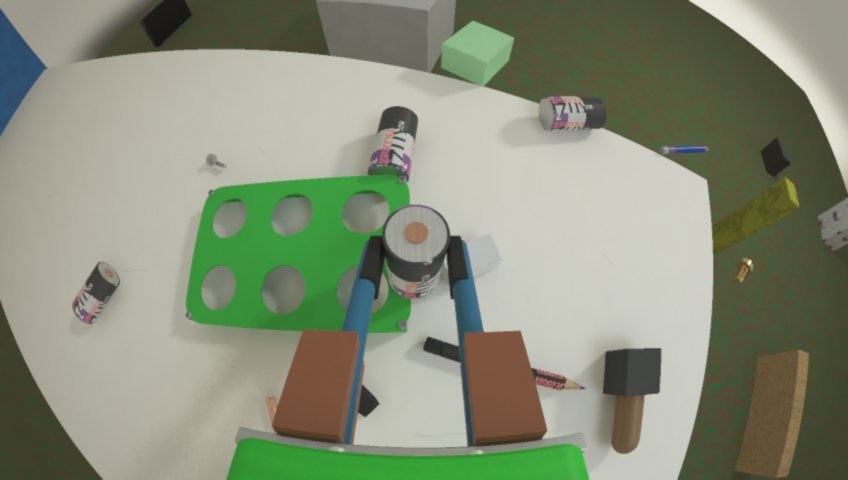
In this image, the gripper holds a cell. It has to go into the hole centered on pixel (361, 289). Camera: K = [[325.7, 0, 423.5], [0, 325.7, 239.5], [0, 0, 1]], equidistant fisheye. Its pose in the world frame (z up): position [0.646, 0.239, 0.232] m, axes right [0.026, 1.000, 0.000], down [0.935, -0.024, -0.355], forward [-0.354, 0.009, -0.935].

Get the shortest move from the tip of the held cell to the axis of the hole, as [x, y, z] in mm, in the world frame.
[8.2, -34.9, 0.0]
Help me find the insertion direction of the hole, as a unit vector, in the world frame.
[0.00, 0.00, -1.00]
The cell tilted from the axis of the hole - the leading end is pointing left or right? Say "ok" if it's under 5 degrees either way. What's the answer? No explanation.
ok
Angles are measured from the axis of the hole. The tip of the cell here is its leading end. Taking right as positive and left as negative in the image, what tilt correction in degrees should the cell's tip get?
3°
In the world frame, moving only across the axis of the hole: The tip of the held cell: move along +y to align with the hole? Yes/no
No
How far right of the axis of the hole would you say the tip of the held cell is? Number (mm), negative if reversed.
35
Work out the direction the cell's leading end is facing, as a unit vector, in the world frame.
[0.07, -0.06, -1.00]
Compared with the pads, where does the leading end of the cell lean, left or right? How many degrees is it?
3 degrees left
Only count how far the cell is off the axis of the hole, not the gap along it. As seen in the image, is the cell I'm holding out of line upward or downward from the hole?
upward
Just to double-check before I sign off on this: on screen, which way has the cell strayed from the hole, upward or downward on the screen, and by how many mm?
Upward, 9 mm
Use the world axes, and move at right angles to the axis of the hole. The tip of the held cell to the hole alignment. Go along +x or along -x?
+x
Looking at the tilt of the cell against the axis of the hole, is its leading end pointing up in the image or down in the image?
Down
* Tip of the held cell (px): (413, 274)
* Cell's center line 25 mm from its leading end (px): (414, 260)
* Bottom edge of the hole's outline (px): (360, 316)
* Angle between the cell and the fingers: 57 degrees
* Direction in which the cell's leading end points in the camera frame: [-0.05, 0.42, 0.90]
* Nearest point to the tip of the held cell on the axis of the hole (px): (360, 287)
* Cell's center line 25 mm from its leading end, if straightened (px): (411, 263)
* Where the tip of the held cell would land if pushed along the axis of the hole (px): (413, 276)
